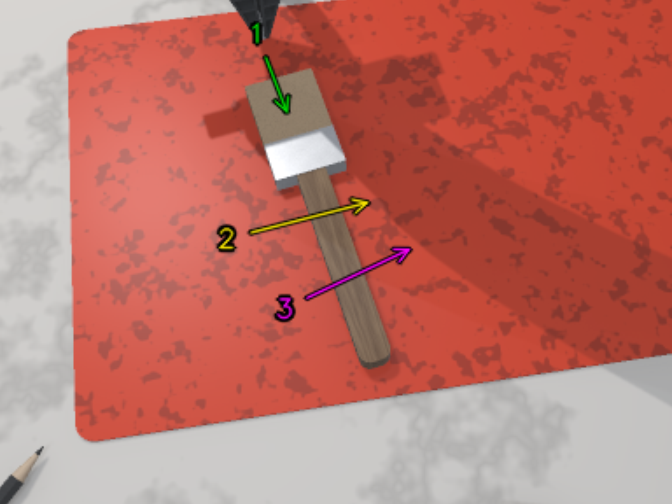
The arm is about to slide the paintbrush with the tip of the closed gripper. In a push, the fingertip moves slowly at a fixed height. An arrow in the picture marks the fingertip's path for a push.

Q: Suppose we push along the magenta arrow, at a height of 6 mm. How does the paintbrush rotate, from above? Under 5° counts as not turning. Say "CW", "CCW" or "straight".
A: CCW
